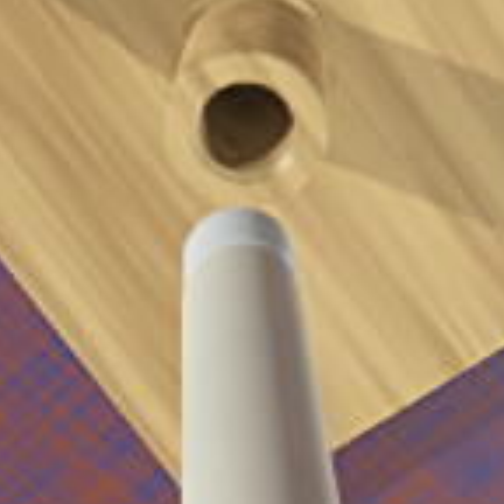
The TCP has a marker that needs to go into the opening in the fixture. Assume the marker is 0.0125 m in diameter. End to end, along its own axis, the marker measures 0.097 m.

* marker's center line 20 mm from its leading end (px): (246, 351)

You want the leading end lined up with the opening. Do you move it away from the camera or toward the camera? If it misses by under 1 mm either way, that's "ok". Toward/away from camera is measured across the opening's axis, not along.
away

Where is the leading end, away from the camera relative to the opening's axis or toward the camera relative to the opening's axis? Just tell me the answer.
toward
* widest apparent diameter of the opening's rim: 97 px
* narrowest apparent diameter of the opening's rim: 91 px
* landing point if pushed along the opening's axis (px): (255, 116)
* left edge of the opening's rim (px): (197, 124)

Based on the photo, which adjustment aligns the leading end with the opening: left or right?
left
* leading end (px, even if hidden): (238, 254)
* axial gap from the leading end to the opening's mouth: 42.4 mm

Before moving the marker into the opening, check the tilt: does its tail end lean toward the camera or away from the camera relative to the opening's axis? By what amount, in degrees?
toward, 1°
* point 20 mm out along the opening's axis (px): (237, 188)
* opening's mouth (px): (245, 130)
